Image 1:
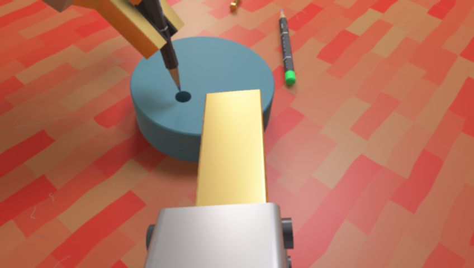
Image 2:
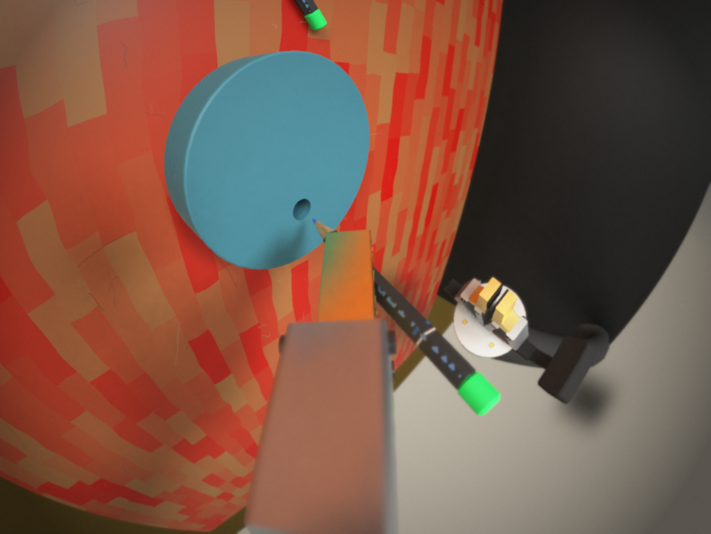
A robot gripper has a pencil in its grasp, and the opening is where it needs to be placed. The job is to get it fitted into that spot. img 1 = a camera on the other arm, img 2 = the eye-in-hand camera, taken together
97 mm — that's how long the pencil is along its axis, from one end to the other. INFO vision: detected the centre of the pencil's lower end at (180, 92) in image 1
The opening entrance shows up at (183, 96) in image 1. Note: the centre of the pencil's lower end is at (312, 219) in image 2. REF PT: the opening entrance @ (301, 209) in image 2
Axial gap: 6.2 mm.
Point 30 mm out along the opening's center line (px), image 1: (179, 57)
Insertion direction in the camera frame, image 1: [-0.05, 0.63, 0.77]
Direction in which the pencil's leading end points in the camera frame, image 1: [0.16, 0.76, 0.63]
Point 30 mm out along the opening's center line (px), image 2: (353, 237)
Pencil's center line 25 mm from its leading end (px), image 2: (341, 248)
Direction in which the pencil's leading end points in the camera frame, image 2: [-0.52, -0.56, 0.65]
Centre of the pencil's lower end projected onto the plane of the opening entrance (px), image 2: (303, 214)
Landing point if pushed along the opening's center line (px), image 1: (181, 99)
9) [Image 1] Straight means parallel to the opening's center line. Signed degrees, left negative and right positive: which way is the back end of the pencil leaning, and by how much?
-10°
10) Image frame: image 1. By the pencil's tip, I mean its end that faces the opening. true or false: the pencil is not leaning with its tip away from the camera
true
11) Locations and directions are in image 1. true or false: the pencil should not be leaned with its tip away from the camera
false
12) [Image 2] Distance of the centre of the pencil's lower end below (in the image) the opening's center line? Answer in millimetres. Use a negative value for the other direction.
+1.4
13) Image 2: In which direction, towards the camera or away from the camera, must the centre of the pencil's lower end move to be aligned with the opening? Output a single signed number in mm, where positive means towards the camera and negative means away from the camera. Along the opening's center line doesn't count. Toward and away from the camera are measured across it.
+2.2
